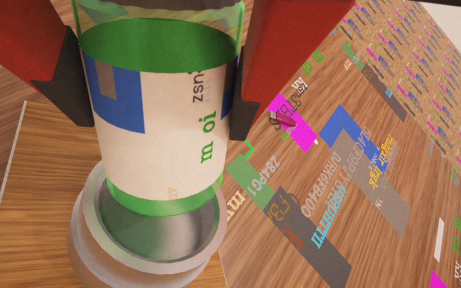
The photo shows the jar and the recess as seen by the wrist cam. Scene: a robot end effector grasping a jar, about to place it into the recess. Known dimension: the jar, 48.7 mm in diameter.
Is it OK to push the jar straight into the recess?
No. Swing the jar's rear end 21° to the right, pivoting on its leading end. Move the jar 3.8 mm to the right and 5.8 mm nearer to the camera. Then guide it straight in.

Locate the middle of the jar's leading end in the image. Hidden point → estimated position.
[167, 174]

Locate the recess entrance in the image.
[162, 199]

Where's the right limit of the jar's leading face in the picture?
[215, 186]

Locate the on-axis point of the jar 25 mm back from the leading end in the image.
[165, 128]

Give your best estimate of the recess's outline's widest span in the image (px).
120 px

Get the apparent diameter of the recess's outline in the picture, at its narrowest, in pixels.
100 px

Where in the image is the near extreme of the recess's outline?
[134, 250]

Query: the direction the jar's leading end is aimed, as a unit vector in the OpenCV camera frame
[-0.11, 0.79, 0.61]

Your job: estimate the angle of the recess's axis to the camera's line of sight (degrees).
36°

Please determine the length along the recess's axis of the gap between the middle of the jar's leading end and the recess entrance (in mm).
9.4 mm

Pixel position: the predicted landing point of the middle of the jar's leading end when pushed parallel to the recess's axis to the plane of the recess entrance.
[160, 186]

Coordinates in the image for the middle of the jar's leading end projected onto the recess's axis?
[169, 188]
